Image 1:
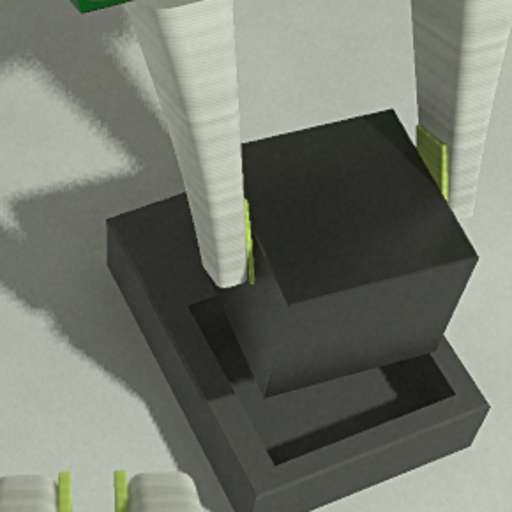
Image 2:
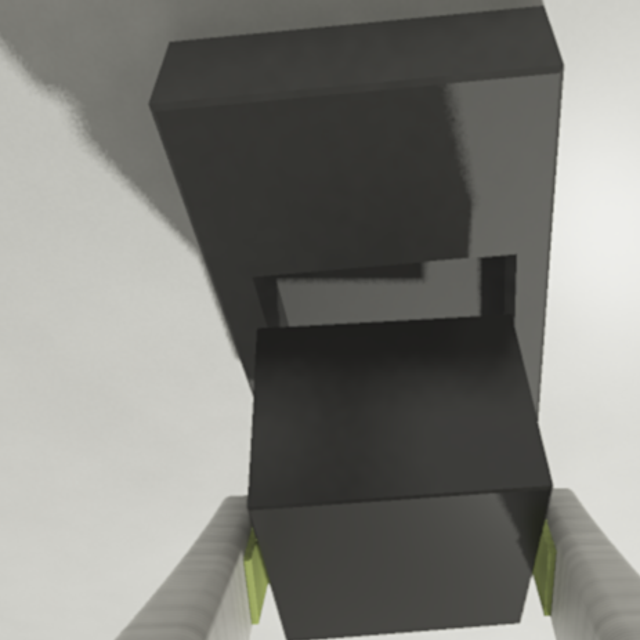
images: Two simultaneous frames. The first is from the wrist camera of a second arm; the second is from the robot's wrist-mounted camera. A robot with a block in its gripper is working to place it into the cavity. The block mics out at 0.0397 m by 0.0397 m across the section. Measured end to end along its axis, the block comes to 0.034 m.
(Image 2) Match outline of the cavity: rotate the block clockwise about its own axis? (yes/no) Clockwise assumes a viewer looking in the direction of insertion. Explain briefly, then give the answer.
Across its leading end, its midline runs from (274,411) to (500,397)
Matched to the cavity, that would run from (276,417) to (500,391)
So it's rolled about 5° clockwise
So: No
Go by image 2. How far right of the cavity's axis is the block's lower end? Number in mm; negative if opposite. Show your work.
Leading end at (388,404), cavity at (396,359)
Gap along the axis ≈ 15.0 mm
Pushed straight in, it lands at (386,345)
Its miss has a component of 9.3 px left
Scale that way ≈ 5.27 px/mm
Offset = 9.3 / 5.27 = 1.8 mm
So: -1.8
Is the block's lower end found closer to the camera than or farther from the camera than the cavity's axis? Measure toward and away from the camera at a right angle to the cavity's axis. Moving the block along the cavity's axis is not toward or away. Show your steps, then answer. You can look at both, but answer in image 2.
Image 2: leading end at (388,404), cavity at (396,359)
Image 1: leading end at (314,301), cavity at (319,349)
Let g be the gap along the axis, d the offset away from image 2's camera, and s the offset to the right in image 2
s ≈ -1.8 mm
In image 2 it looks 7.8 mm out along the axis: 0.71 g + 0.71 d + 0.01 s = 7.8
In image 1 it looks 9.9 mm out along the axis: 0.54 g - 0.69 d + 0.49 s = 9.9
Solving: g = 14.9 mm, d = -3.9 mm
So: Closer
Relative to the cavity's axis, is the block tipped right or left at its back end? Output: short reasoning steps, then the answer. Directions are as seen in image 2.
Leading end at (388,404)
30 mm back along its center line: (401,551)
If it were straight, that would be at (392,552)
The difference has a component of 9.0 px right
At about 6.59 px/mm, that's 9.0 / 6.59 = 1.4 mm
Its back end leans asin(1.4 / 30) = 3° that way, so its leading end points left
So: Right
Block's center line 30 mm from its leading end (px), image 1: (340,214)
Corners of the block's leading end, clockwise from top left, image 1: (197,252), (360,211), (435,352), (263,399)
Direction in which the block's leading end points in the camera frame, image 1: [-0.05, 0.50, 0.86]
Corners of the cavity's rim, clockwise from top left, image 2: (252,277), (517,253), (511,425), (302,442)
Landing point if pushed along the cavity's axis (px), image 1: (305,337)
